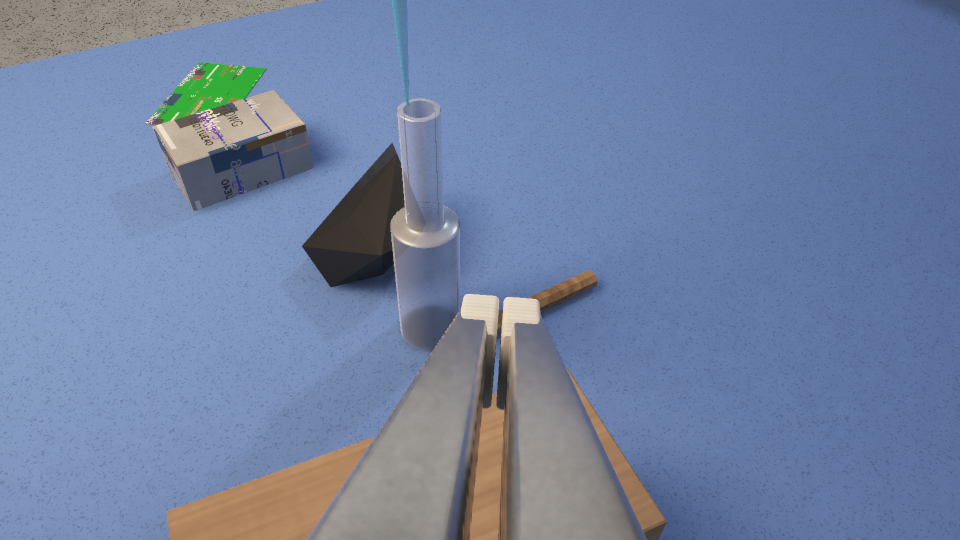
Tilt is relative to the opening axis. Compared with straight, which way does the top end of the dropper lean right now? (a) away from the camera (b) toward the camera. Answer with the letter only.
b

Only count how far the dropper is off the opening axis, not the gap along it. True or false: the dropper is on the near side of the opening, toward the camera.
False

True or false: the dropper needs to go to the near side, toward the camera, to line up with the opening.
True

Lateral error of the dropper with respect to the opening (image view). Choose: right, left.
Left

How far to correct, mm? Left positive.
-4 mm
